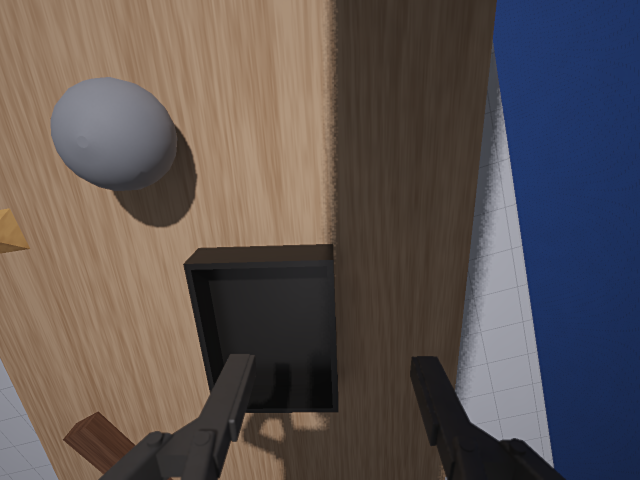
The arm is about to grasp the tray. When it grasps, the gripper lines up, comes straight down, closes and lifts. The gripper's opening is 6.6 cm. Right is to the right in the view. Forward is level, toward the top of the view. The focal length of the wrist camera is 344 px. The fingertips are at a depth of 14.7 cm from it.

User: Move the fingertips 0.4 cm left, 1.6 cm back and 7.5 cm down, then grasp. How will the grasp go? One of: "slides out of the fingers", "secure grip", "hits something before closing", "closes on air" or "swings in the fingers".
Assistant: secure grip
